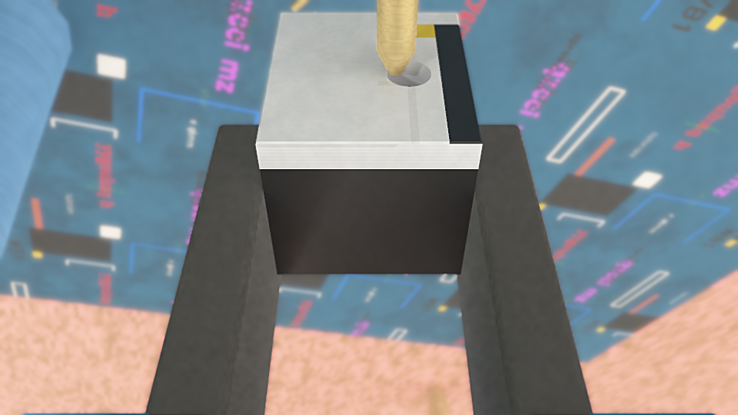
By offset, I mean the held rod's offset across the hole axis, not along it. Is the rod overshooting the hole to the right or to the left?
left
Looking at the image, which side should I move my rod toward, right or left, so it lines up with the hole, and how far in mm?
Right, 1.6 mm
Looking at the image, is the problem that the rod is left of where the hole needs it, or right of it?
It's left of it.
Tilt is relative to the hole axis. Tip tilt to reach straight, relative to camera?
9.3° away from the camera.
